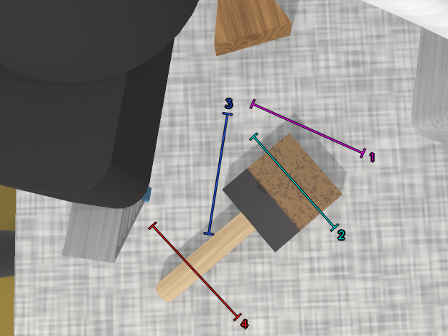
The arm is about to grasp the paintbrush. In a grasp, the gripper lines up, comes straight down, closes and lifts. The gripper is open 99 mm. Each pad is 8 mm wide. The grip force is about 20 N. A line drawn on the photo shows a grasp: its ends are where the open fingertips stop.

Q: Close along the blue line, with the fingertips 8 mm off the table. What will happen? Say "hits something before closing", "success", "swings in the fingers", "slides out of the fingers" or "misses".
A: hits something before closing
